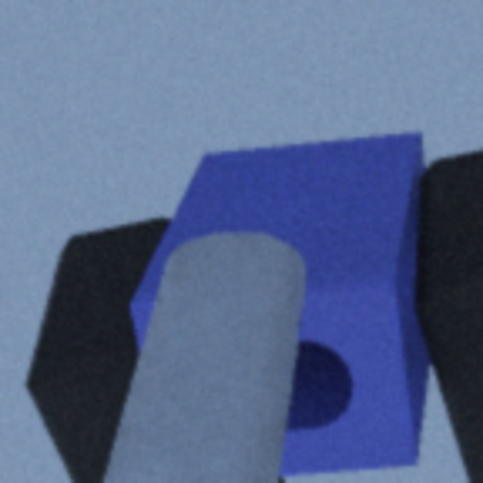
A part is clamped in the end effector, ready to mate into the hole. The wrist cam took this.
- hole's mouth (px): (275, 387)
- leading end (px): (240, 254)
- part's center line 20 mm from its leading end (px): (215, 370)
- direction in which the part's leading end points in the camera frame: [0.04, -0.51, 0.86]

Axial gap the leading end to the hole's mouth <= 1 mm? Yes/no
yes
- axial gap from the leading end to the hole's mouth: 0.3 mm
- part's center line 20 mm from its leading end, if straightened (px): (201, 356)
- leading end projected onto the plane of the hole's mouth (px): (241, 252)

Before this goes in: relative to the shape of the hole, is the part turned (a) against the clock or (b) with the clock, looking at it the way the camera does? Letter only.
b

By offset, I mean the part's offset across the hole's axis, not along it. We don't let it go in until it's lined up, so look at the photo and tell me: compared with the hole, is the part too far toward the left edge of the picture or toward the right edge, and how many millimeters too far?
Toward the left edge, 5.8 mm

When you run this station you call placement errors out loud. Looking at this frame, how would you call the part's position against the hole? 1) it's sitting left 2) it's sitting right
1

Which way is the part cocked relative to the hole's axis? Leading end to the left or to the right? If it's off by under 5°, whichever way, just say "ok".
ok

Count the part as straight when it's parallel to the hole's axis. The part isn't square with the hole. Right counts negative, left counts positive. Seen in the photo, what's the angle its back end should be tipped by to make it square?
4°

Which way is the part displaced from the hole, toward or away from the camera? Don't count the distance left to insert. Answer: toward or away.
toward

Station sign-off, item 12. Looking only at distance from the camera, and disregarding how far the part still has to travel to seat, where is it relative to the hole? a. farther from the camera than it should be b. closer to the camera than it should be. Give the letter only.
b

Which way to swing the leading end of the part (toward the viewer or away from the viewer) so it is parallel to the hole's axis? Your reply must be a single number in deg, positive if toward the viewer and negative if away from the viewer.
-2

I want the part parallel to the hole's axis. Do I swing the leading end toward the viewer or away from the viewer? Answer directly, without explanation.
away
